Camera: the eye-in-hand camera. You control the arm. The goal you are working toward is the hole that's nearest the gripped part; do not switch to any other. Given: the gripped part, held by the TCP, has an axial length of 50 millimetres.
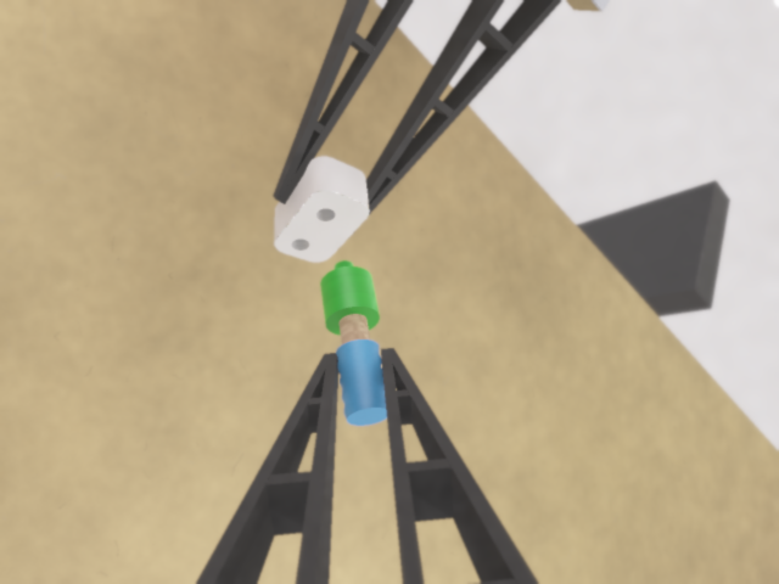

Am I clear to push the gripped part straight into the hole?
No. Tilt the gripped part's tail end 4 deg left, pivoting on its tip. Move the gripped part 5 mm left and 3 mm farther from the camera. Then slide it straight in.
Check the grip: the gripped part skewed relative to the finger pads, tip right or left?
Left
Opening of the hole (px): (325, 215)
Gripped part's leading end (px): (343, 266)
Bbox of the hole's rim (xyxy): [316, 208, 335, 221]
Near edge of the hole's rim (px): (325, 208)
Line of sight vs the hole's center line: 48 deg
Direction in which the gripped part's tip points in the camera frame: [-0.18, -0.81, 0.56]
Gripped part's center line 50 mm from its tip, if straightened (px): (355, 418)
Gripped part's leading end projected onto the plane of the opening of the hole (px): (339, 209)
